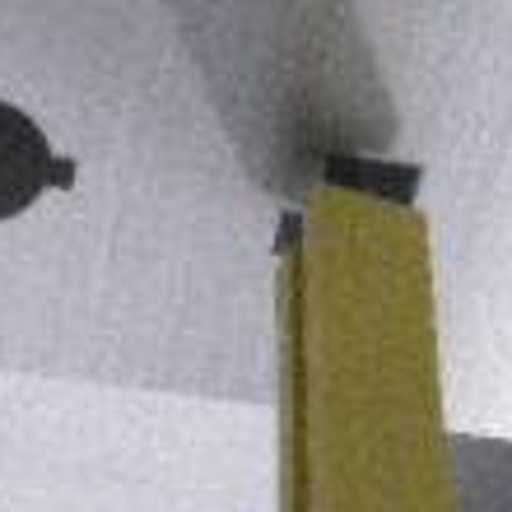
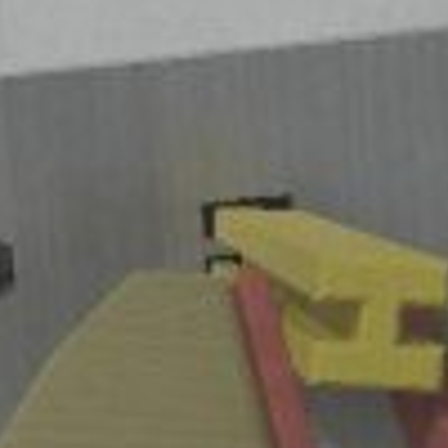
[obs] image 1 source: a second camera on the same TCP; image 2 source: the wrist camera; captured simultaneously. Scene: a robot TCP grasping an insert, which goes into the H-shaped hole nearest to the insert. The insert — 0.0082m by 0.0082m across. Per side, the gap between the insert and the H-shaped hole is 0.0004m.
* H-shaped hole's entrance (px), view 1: x=346, y=211
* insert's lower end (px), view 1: x=349, y=238
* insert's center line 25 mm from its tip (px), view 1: x=360, y=473
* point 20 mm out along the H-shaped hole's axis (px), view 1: x=358, y=380
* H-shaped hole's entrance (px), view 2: x=250, y=244
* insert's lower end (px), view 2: x=255, y=251
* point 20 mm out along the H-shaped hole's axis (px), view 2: x=278, y=269
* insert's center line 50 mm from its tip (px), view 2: x=347, y=304
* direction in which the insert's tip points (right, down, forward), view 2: [0.06, -0.13, 0.99]
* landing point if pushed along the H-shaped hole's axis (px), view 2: x=250, y=246
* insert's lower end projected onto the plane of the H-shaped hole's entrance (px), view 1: x=347, y=208

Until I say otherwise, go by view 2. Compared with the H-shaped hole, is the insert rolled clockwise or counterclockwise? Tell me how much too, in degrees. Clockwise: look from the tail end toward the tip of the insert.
clockwise, 9°

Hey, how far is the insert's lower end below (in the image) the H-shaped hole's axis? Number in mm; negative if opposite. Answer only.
0

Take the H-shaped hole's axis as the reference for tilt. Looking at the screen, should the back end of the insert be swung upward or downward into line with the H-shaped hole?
downward

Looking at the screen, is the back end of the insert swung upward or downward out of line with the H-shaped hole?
upward

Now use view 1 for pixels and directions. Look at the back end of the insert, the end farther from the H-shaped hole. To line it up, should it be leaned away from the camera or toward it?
Toward it

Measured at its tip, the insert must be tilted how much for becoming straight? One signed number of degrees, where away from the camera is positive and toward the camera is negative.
+2°

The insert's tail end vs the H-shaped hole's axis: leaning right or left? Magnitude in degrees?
left, 1°
